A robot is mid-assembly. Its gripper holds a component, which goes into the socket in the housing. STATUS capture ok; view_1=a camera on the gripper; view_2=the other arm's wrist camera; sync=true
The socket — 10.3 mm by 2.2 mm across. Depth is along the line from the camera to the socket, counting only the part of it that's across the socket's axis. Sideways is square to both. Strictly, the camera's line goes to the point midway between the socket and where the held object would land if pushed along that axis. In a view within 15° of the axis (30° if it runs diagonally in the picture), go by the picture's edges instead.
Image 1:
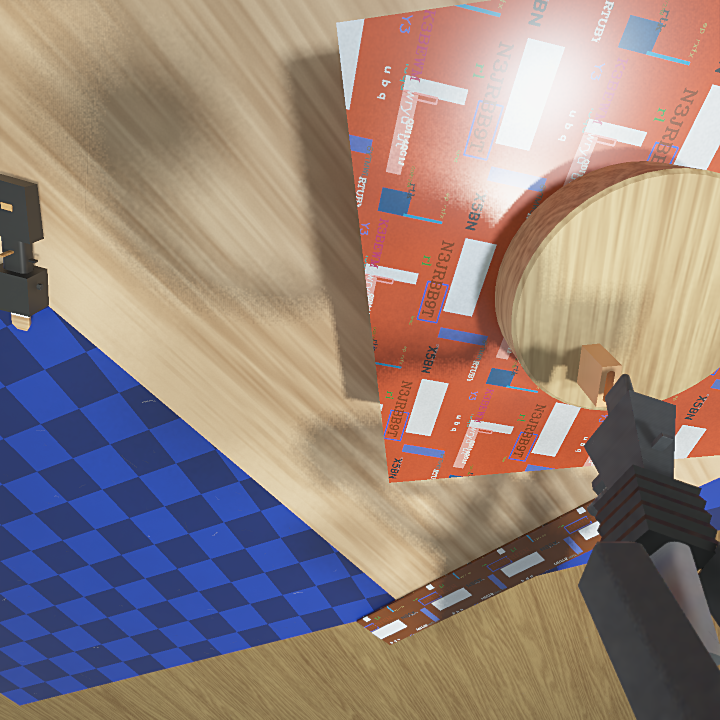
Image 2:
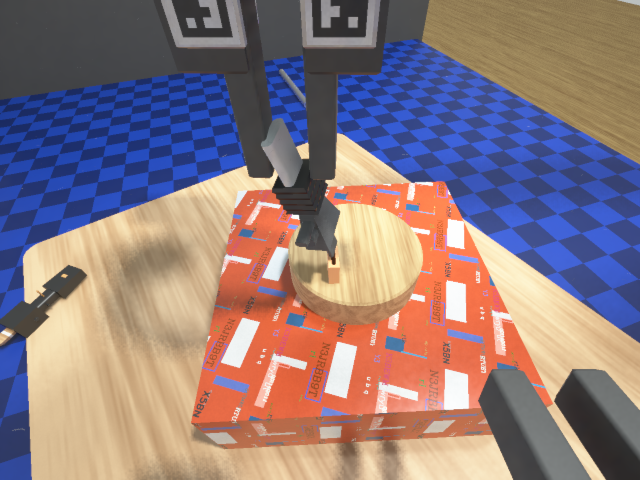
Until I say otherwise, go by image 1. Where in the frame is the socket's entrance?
(608, 386)
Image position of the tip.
(616, 386)
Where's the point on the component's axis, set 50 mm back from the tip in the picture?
(658, 555)
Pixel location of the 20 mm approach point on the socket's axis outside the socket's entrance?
(648, 431)
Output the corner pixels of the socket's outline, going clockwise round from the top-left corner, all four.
(607, 371), (615, 370), (610, 401), (602, 402)
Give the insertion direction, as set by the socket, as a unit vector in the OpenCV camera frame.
[0.00, -0.48, 0.88]
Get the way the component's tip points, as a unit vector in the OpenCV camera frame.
[0.28, -0.58, 0.76]
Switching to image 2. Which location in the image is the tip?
(333, 248)
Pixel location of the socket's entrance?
(333, 256)
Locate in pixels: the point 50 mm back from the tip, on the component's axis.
(294, 175)
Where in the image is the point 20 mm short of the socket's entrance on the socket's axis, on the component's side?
(333, 227)
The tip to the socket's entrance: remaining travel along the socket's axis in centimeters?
0.33 cm
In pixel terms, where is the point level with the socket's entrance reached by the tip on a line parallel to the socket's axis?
(333, 253)
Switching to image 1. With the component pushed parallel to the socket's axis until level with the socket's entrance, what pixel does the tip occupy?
(610, 380)
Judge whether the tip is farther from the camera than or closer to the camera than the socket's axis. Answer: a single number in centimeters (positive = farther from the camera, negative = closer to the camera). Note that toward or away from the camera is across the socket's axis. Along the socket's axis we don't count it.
-0.14
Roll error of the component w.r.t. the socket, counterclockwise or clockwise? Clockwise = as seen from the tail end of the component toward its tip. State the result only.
clockwise
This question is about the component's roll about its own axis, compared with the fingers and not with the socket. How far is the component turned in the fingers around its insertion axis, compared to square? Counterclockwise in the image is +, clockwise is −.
-11°
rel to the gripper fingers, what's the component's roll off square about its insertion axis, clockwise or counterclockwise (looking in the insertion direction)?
clockwise
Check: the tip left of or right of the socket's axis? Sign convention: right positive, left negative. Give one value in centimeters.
0.15
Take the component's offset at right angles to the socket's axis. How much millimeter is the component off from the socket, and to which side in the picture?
1.5 mm to the right
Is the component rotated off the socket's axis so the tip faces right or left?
right
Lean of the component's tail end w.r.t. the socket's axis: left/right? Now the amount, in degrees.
left, 17°
